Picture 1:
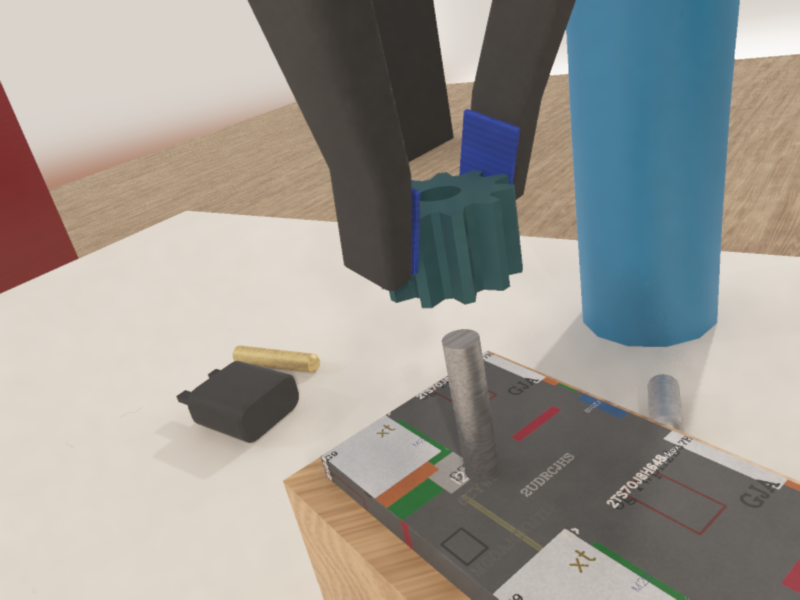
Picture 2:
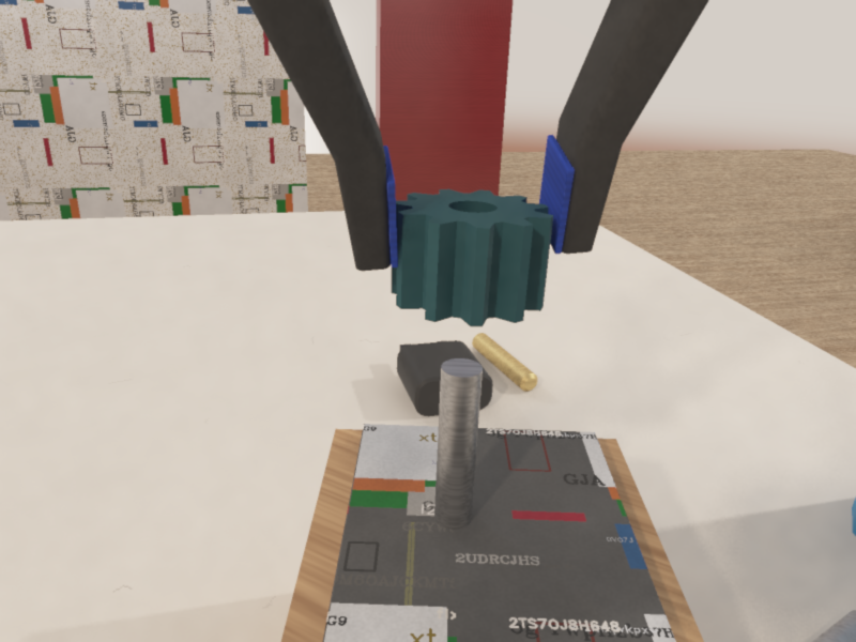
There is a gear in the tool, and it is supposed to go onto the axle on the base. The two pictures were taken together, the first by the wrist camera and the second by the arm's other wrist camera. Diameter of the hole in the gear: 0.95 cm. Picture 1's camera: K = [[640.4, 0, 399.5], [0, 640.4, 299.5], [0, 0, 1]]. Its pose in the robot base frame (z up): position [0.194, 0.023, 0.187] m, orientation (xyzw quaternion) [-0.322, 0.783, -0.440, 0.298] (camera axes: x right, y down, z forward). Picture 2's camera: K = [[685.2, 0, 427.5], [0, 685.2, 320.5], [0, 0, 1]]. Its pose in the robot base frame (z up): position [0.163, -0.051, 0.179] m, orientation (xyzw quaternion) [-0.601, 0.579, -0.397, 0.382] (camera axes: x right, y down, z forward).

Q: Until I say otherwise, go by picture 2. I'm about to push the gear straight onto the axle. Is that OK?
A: Yes. It's lined up and straight, so push it straight on.
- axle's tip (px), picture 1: [460, 338]
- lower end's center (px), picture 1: [451, 274]
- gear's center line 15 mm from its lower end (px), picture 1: [440, 210]
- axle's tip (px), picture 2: [461, 367]
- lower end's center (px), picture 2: [467, 296]
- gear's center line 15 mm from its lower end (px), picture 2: [471, 225]
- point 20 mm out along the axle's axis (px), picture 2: [467, 280]
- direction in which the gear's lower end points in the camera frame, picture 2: [-0.04, 0.92, 0.39]
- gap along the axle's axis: 16.5 mm
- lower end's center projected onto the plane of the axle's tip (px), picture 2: [462, 368]
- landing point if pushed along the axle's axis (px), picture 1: [461, 338]

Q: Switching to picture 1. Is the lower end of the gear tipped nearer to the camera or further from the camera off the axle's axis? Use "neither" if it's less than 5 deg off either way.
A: neither
